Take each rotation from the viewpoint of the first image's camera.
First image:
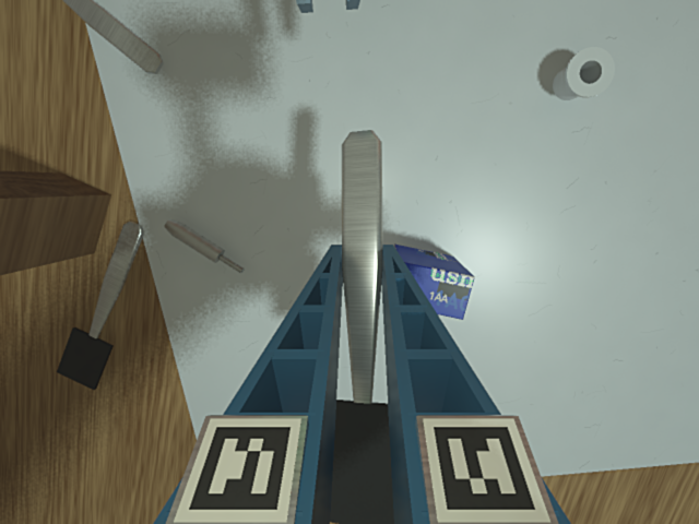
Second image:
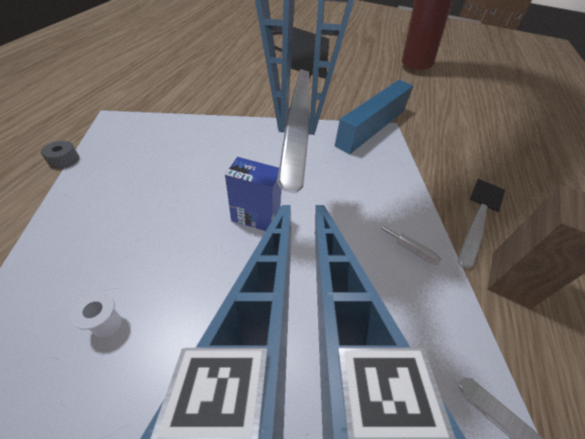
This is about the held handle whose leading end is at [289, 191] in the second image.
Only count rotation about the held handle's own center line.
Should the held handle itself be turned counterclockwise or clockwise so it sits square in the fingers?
Clockwise
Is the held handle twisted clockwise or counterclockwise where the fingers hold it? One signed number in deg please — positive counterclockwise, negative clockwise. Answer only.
14
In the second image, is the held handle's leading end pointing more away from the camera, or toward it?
Toward
